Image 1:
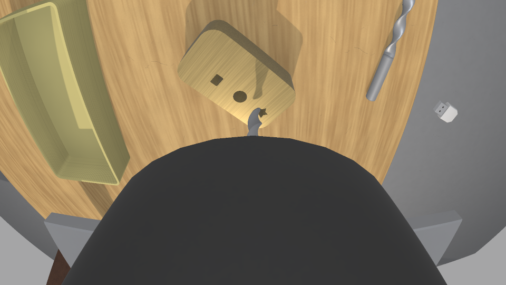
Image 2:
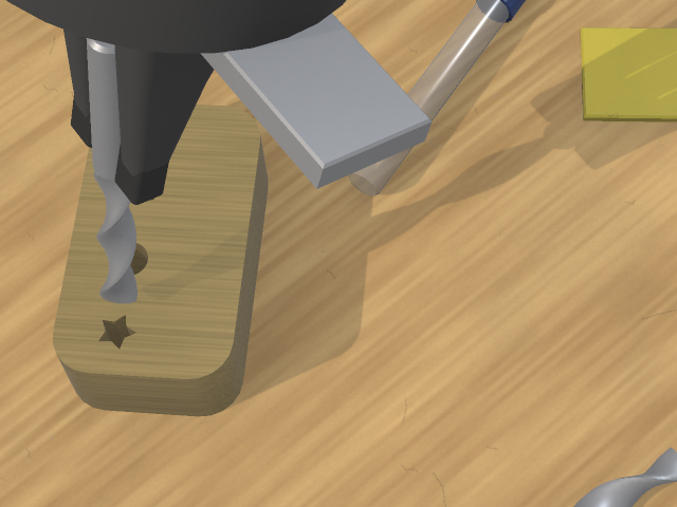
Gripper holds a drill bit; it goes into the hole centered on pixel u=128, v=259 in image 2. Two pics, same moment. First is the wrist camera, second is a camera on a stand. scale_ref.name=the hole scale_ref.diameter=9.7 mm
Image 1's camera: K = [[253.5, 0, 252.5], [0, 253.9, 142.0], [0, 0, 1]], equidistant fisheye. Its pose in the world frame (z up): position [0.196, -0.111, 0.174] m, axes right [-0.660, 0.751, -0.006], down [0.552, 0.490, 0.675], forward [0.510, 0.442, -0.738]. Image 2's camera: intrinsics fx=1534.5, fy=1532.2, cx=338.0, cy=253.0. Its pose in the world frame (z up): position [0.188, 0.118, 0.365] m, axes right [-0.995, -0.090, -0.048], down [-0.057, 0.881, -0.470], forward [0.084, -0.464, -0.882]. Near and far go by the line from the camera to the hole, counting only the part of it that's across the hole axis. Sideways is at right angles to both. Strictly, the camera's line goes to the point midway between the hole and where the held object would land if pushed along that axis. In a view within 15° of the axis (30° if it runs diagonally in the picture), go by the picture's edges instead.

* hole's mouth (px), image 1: (240, 96)
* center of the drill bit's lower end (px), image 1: (255, 112)
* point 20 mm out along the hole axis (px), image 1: (238, 113)
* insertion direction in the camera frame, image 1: [0.01, -0.67, 0.74]
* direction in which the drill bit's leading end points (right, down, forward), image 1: [0.03, -0.52, 0.86]
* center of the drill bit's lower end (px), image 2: (118, 296)
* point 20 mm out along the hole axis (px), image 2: (115, 220)
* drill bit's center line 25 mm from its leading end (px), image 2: (116, 236)
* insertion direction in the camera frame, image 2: [0.05, 0.47, 0.88]
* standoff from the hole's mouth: 6.6 mm
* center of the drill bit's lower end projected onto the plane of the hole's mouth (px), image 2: (123, 308)
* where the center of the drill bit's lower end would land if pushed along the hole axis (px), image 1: (255, 106)
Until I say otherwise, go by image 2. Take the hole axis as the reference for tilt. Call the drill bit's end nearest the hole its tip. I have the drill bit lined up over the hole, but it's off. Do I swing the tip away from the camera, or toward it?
Away from the camera.
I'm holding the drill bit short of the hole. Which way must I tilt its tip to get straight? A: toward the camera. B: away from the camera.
B
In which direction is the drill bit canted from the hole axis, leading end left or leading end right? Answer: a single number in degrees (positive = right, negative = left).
-10.6
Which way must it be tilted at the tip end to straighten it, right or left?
right
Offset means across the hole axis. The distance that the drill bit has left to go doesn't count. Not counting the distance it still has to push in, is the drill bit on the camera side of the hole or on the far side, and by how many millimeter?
On the camera side, 12.6 mm.
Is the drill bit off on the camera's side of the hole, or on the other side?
the camera's side
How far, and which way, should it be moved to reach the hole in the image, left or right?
5.7 mm right
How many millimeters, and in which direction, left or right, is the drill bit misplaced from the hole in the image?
5.7 mm, left
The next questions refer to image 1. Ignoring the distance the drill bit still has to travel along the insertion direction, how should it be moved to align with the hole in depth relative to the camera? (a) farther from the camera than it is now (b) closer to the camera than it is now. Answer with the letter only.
b
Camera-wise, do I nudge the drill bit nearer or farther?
nearer
